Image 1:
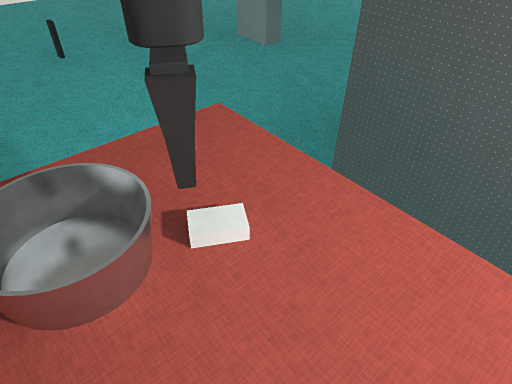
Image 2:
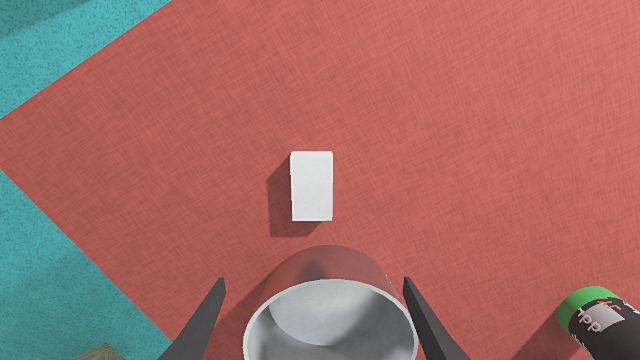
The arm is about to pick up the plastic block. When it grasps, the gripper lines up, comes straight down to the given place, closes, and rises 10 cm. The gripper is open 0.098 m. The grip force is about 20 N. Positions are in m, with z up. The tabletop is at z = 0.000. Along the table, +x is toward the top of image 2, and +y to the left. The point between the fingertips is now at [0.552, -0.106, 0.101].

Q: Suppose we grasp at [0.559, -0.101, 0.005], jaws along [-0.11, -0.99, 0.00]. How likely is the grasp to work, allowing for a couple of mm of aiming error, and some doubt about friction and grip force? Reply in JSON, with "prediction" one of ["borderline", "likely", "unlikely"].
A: {"prediction": "likely"}
